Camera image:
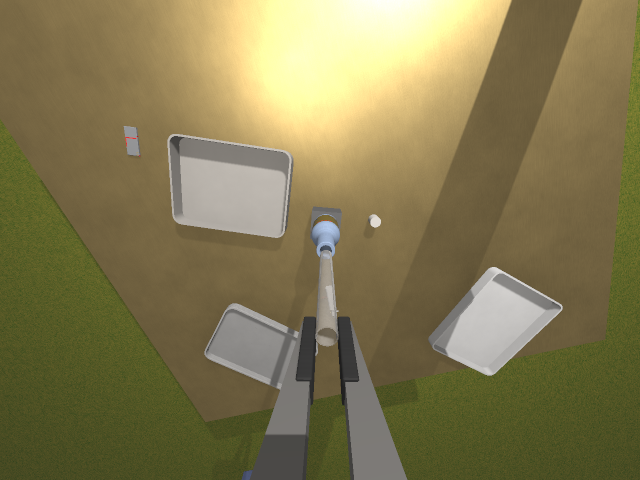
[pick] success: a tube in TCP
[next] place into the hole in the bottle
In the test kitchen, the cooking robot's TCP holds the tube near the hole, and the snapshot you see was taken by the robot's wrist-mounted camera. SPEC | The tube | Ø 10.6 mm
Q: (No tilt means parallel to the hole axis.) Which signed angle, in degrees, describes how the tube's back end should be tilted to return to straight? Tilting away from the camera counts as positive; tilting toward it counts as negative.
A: +2°
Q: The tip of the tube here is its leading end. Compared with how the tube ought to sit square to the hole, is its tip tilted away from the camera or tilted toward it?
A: Away from the camera
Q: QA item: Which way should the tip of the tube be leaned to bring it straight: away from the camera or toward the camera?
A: The tip should be leaned 2° toward the camera.
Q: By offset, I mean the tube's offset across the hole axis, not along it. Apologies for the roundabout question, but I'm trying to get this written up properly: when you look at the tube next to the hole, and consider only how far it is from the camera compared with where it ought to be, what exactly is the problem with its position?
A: It's too far from the camera
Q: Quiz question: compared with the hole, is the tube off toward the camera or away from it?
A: Away from it
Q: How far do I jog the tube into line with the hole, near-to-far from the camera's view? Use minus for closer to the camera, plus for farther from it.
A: -2.1 mm
